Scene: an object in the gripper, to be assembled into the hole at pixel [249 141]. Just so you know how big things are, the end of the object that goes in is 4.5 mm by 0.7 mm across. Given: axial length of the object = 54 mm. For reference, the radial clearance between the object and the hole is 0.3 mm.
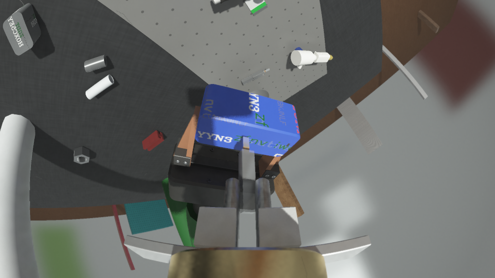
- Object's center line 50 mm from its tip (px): [247, 206]
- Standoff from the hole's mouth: 3.4 mm
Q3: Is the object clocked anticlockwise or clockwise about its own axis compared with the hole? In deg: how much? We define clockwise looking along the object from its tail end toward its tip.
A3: Hard to tell from this view: probably between 18° clockwise and 56° anticlockwise. A closer look or another angle would help.
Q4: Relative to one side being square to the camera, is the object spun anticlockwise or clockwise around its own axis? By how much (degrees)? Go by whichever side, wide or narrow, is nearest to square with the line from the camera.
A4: Can't tell exactly from this view: somewhere between 79° clockwise and 5° clockwise. A closer look or another angle would help.
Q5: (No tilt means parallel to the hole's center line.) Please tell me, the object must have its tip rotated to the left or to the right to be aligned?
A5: To the right.
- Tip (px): [245, 137]
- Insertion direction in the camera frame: [0.01, -0.84, 0.54]
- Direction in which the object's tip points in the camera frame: [-0.03, -0.83, 0.56]
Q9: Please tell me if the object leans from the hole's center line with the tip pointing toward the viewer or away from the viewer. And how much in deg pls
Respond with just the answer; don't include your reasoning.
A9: Away, 1°
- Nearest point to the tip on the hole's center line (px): [249, 145]
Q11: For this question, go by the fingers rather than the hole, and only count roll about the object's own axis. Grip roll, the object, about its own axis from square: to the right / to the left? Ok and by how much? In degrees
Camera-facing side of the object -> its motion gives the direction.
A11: Unclear from this view: probably between 16° left and 58° right. I'd look again from closer, or from another side.
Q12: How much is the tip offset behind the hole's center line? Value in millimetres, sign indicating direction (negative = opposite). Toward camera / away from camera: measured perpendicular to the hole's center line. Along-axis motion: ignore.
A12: -10.7
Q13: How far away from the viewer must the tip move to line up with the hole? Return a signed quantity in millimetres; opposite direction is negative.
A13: +10.7
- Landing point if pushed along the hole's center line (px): [246, 133]
